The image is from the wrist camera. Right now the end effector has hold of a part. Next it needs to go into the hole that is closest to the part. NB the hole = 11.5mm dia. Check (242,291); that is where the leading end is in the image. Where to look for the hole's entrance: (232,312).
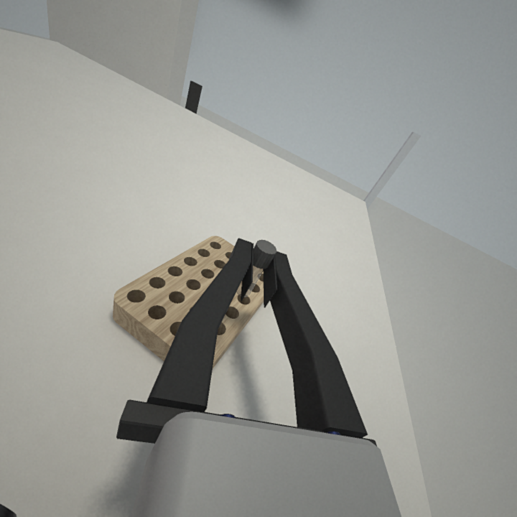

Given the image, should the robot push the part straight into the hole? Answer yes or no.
Yes. It's lined up and straight, so slide it straight in.
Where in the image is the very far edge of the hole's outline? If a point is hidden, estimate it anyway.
(234,307)
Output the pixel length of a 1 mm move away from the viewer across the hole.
1.0
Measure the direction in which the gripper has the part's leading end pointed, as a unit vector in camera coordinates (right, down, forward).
[-0.39, 0.73, 0.57]
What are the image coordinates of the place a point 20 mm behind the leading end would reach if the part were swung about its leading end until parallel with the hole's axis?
(252,271)
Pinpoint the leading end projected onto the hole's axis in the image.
(242,291)
